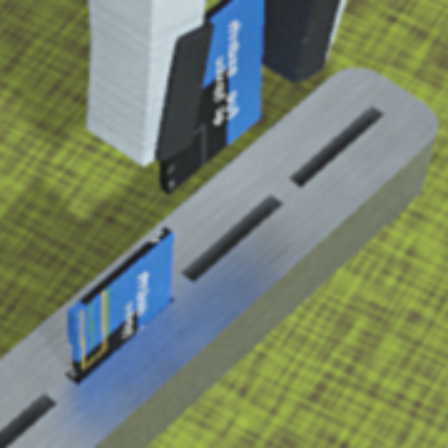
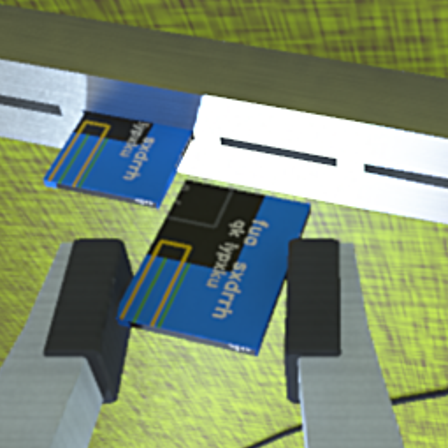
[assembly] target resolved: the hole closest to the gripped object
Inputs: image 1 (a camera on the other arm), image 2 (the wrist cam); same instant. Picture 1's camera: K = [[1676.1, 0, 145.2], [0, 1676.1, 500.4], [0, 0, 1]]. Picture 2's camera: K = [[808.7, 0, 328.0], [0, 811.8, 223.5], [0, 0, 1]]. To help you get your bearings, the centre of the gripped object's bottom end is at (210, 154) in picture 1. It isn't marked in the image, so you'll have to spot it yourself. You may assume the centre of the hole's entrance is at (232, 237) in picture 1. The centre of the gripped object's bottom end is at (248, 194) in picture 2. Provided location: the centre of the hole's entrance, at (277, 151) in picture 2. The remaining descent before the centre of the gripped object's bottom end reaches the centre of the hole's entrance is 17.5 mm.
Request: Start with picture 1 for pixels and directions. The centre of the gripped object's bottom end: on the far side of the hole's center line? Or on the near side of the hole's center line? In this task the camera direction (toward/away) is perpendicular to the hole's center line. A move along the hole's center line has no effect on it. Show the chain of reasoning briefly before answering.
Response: Picture 1: leading end at (210, 154), hole at (232, 237)
Picture 2: leading end at (248, 194), hole at (277, 151)
Let g be the gap along the axis, d the offset away from picture 1's camera, and s the offset to the right in picture 1
s ≈ -5.4 mm
In picture 1 it looks 14.1 mm out along the axis: 0.62 g + 0.78 d + 0.01 s = 14.1
In picture 2 it looks 9.2 mm out along the axis: 0.77 g - 0.53 d + 0.37 s = 9.2
Solving: g = 17.5 mm, d = 4.3 mm
Final answer: Far side

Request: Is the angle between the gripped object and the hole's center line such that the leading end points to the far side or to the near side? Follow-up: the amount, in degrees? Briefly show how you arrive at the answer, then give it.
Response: If it were straight, the gripped object would be seen about 41° from end-on
It's seen about 44° from end-on
Its back end leans 44 - 41 = 3° to the far side, so its leading end points to the near side
Final answer: 3° to the near side

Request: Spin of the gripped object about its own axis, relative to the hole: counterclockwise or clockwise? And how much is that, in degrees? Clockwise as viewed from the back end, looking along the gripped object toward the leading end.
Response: 0°
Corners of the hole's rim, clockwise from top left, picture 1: (180, 273), (270, 194), (283, 203), (193, 283)
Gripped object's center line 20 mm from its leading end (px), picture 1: (210, 69)
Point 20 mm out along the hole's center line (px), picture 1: (240, 165)
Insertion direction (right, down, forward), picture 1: [-0.02, 0.49, 0.87]
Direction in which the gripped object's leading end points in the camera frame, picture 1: [0.03, 0.53, 0.85]
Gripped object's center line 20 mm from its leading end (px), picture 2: (210, 278)
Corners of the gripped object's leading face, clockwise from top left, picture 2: (186, 178), (311, 203), (311, 210), (187, 186)
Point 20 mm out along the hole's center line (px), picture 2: (247, 227)
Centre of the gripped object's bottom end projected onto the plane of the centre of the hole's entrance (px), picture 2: (276, 127)
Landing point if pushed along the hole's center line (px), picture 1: (205, 217)

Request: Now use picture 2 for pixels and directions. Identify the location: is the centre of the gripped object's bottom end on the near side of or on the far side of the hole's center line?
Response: Near side

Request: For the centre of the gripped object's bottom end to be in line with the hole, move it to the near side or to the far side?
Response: Far side

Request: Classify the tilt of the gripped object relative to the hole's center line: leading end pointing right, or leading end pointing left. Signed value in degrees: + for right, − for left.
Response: 1
